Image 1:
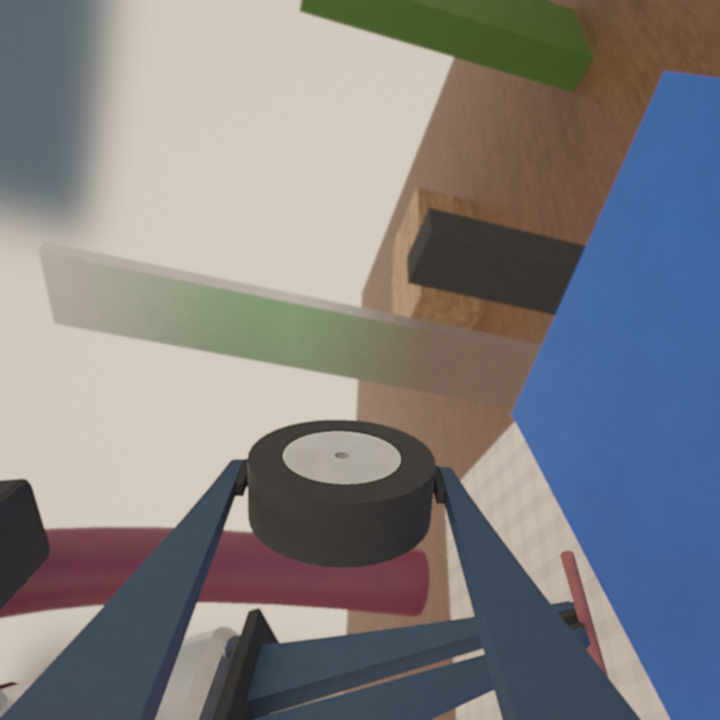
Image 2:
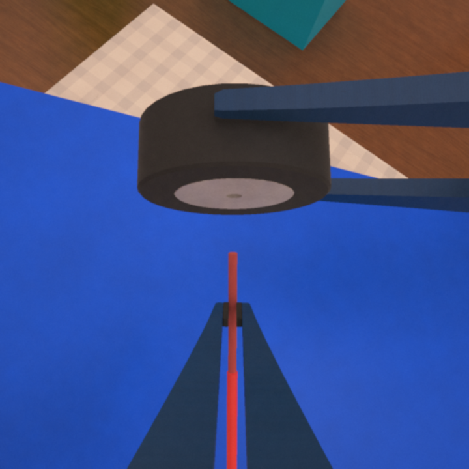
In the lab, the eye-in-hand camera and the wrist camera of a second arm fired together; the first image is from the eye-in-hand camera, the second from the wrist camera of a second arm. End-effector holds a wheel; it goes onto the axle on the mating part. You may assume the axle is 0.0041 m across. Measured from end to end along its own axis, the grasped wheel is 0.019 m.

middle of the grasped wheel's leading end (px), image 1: (339, 513)
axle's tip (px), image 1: (567, 554)
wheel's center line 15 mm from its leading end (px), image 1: (341, 468)
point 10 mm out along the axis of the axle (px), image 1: (559, 527)
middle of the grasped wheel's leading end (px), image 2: (234, 196)
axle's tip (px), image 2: (232, 253)
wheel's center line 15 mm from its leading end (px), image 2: (233, 146)
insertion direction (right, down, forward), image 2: [-0.01, 0.98, 0.22]
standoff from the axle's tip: 33.5 mm
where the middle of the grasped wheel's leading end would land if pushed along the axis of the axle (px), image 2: (233, 305)
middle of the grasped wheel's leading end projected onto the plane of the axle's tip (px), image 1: (375, 603)

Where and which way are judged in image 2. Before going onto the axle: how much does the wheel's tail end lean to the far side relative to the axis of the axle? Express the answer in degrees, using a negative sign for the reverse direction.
21

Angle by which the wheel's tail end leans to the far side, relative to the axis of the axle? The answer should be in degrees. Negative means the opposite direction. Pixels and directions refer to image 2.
21

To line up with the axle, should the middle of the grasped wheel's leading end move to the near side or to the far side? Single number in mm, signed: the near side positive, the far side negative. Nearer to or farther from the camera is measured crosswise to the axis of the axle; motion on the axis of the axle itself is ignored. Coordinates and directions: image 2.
-61.0

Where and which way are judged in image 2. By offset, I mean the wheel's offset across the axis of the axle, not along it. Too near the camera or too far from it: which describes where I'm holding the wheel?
Too near the camera.

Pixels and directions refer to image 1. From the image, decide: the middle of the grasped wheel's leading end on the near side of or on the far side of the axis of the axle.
far side

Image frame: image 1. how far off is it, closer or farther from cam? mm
farther, 5.5 mm

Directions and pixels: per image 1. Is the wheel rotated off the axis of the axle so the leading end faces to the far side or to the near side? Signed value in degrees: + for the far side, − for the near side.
1

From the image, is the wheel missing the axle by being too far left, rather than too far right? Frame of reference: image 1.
Yes

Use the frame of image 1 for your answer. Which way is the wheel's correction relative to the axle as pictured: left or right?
Right
